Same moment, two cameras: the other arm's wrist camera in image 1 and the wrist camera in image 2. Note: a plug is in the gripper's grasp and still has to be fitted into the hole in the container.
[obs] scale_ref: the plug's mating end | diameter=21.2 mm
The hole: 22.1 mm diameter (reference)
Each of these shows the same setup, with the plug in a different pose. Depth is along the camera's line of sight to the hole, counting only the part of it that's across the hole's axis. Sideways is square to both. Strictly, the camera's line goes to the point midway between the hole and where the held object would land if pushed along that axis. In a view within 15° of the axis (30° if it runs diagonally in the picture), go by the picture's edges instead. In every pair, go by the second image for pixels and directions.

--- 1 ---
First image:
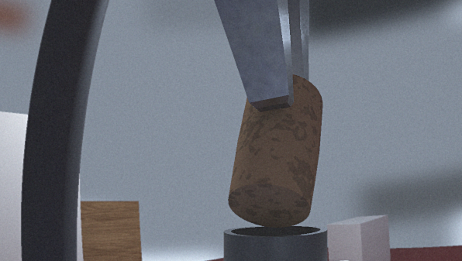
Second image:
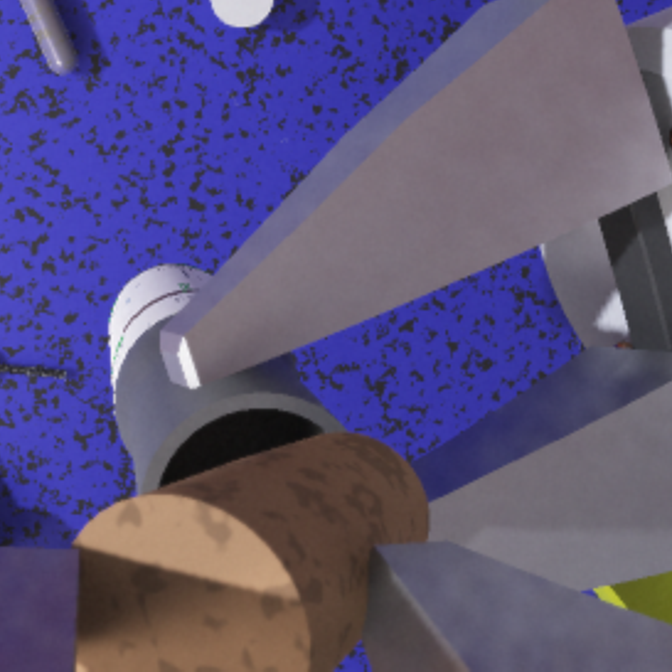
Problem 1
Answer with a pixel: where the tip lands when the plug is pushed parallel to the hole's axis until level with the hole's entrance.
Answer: (333, 499)

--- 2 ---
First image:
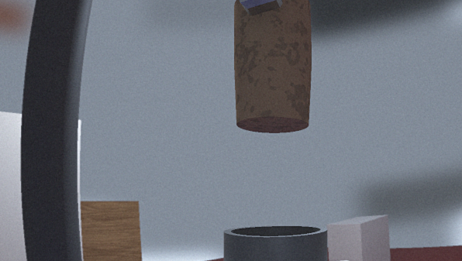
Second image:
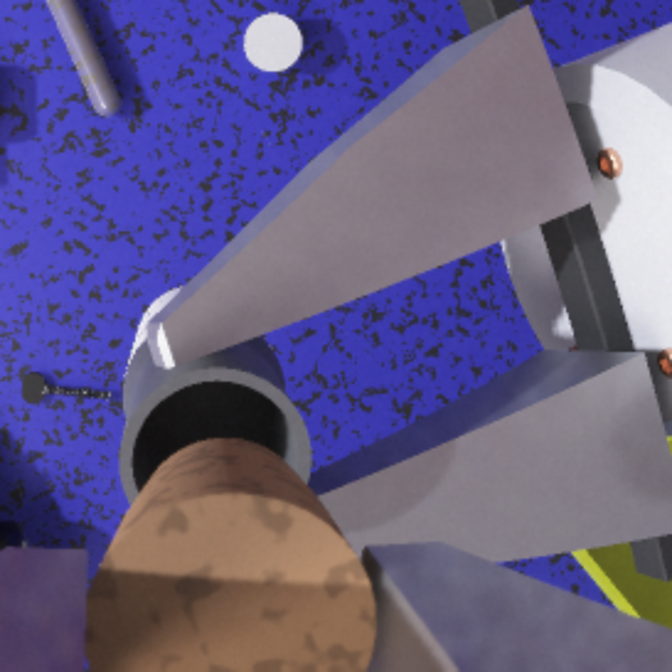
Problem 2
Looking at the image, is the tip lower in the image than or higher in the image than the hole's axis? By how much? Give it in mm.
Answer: 0 mm
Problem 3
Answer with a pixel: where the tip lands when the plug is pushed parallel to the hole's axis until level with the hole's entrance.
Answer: (214, 463)

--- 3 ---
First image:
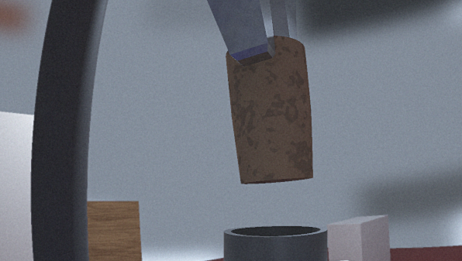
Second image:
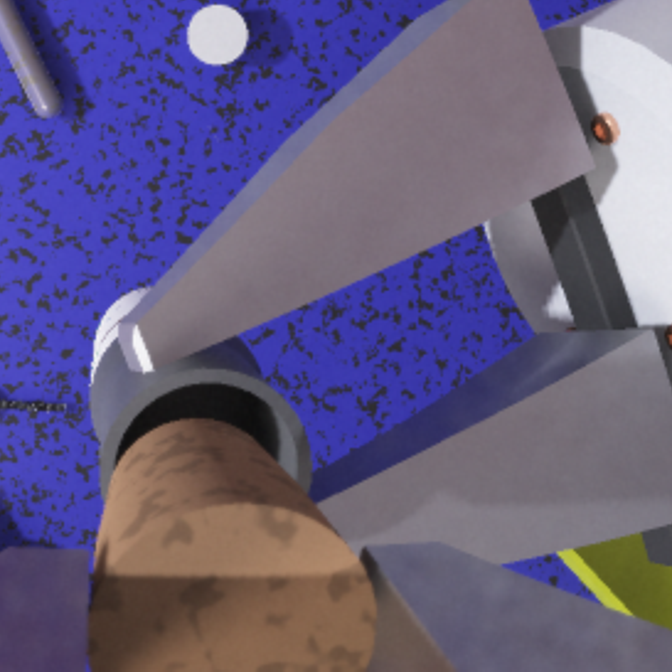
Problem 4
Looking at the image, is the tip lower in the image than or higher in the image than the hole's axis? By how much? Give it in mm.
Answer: 0 mm
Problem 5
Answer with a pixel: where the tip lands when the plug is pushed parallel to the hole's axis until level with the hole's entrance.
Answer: (185, 473)

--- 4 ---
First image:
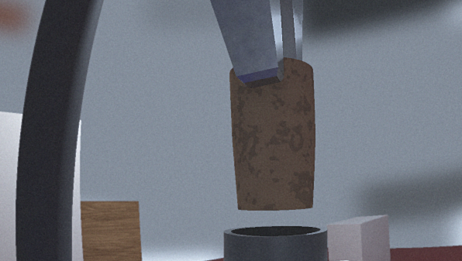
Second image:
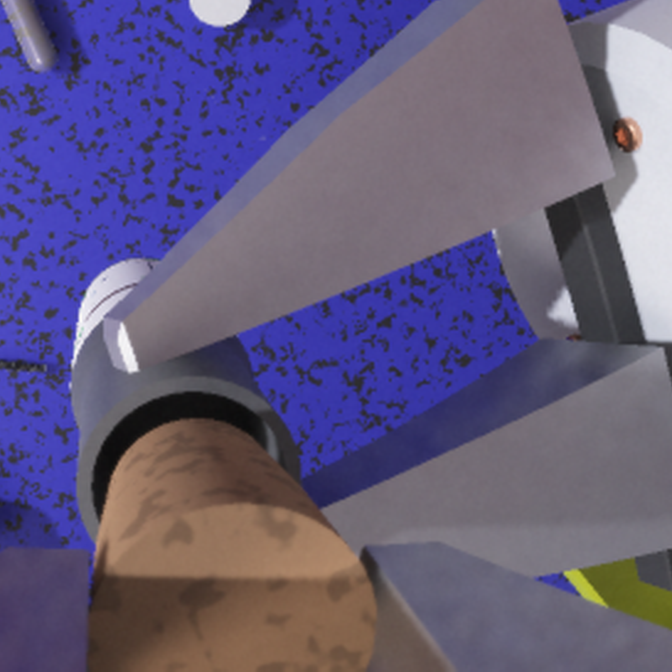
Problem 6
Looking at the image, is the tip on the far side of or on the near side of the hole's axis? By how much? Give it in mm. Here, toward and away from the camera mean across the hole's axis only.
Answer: 0 mm
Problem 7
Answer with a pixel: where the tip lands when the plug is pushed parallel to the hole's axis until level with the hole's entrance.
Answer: (189, 485)

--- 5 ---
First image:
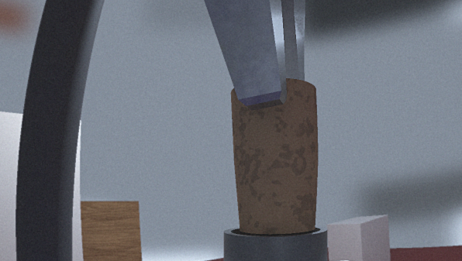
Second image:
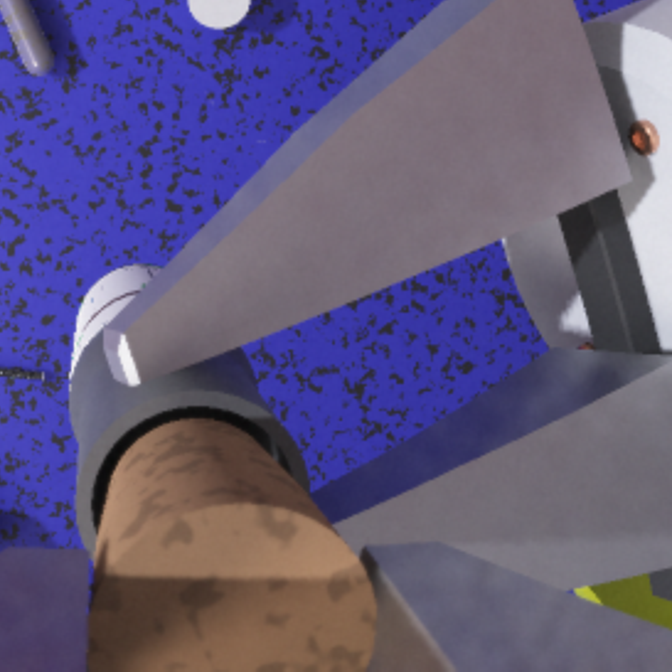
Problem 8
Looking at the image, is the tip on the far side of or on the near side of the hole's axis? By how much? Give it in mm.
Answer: 0 mm
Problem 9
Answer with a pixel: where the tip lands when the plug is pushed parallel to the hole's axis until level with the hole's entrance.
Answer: (194, 499)
